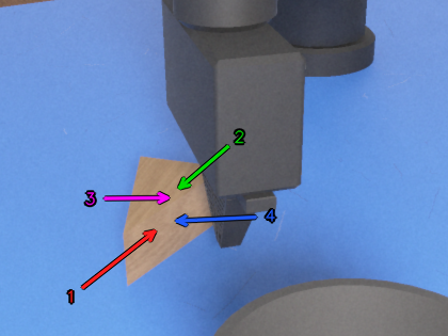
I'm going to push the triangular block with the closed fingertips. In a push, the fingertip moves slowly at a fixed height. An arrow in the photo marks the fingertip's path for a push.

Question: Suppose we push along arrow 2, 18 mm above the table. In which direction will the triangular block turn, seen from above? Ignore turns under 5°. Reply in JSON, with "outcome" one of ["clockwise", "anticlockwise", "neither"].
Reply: {"outcome": "neither"}
